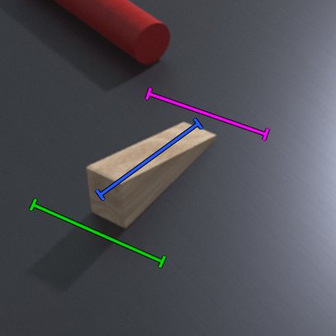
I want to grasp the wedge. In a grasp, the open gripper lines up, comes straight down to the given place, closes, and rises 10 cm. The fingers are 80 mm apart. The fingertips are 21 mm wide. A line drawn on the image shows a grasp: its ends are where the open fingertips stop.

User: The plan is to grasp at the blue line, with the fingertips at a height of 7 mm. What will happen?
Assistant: A finger hits the wedge on the way in.
